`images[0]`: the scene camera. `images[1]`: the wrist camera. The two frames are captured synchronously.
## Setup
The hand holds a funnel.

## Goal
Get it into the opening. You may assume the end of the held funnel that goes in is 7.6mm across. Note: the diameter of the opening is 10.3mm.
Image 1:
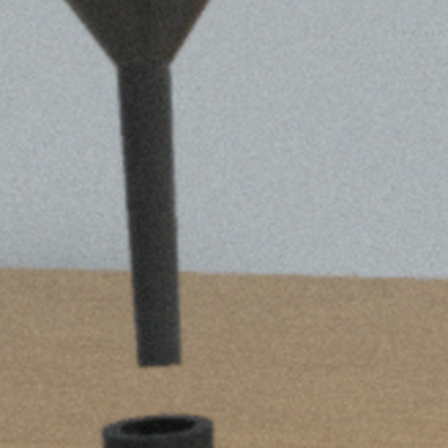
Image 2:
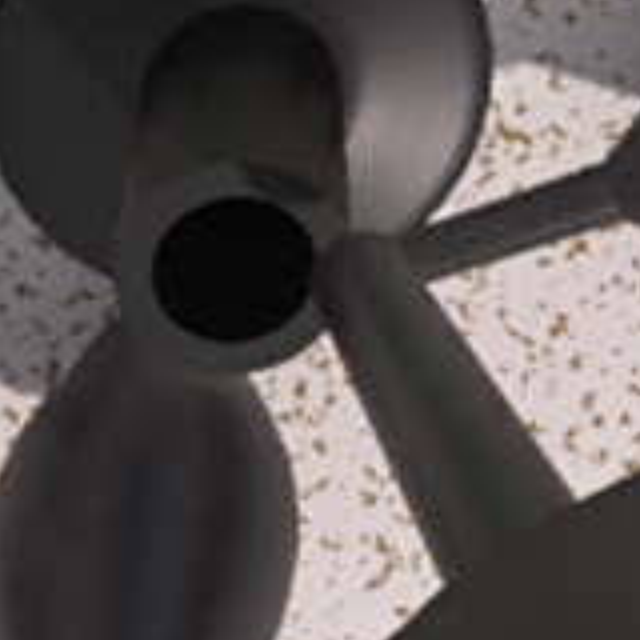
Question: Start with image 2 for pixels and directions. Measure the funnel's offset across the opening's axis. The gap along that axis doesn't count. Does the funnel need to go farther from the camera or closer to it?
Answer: Farther from the camera, by 2.1 mm.
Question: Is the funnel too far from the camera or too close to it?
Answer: Too close to the camera, by 2.1 mm.
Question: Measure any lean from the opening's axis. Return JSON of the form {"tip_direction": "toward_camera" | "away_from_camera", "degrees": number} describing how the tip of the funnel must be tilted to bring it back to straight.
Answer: {"tip_direction": "toward_camera", "degrees": 4}
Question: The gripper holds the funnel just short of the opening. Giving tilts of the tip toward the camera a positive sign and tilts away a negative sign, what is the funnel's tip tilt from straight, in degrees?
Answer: -4°
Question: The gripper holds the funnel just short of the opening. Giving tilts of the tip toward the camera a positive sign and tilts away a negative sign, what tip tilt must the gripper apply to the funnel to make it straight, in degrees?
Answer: +4°
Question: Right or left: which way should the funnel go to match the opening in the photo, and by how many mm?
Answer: Left, 7.5 mm
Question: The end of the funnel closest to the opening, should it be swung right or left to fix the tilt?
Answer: It should be swung right.
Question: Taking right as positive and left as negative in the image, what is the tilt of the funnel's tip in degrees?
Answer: -10°
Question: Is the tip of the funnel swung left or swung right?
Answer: It's swung left.
